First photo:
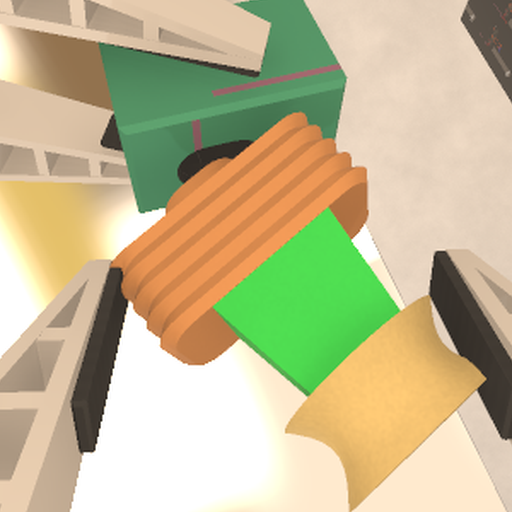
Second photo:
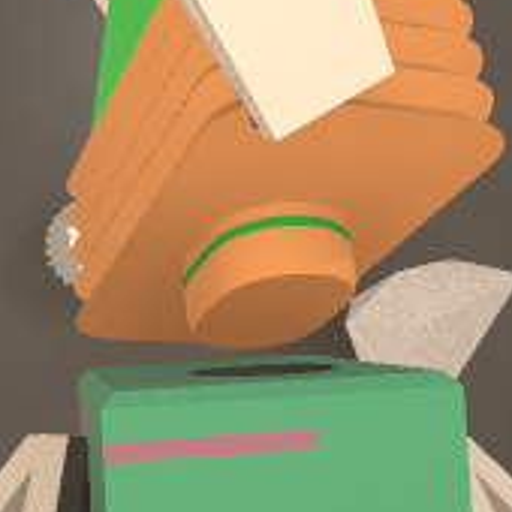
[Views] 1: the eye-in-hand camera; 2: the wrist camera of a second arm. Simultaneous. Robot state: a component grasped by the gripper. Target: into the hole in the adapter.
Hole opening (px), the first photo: (221, 164)
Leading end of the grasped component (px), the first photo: (201, 190)
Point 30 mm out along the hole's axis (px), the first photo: (267, 297)
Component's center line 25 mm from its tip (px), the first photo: (285, 282)
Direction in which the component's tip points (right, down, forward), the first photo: [-0.62, -0.63, 0.47]
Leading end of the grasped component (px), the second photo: (271, 314)
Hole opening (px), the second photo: (263, 369)
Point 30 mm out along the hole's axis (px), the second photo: (243, 44)
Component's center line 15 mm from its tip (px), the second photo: (250, 163)
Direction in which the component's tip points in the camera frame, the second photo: [0.10, 0.91, -0.41]
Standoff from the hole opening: 5.0 mm
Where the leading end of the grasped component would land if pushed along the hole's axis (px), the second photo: (275, 372)
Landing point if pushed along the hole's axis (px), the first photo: (194, 170)
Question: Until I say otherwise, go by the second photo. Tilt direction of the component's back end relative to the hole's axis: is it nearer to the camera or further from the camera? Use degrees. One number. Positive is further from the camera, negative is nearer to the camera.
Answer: 21
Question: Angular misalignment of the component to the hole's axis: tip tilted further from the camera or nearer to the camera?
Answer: Nearer
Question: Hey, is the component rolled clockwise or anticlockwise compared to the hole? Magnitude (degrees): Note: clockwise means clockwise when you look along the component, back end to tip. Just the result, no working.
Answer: 14 deg anticlockwise
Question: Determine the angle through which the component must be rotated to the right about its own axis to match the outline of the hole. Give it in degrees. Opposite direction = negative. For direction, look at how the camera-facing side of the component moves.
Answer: -14
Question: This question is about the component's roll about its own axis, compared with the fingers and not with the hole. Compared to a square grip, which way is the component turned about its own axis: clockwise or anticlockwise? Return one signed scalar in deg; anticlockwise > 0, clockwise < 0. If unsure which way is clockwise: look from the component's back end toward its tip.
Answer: 14
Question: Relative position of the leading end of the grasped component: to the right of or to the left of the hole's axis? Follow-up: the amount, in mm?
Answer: 1.0 mm right
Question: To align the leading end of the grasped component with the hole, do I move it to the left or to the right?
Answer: Left
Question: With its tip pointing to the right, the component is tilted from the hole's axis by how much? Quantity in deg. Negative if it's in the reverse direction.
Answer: 4
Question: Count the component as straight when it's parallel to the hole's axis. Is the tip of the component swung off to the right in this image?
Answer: Yes.
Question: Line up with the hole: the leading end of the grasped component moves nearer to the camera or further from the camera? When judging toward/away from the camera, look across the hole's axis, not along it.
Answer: Further
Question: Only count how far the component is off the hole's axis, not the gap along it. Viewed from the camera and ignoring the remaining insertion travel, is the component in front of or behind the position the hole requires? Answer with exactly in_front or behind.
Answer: in_front
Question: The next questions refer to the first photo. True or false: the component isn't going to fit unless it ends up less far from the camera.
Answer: False
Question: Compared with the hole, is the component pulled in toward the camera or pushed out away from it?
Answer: Pulled in
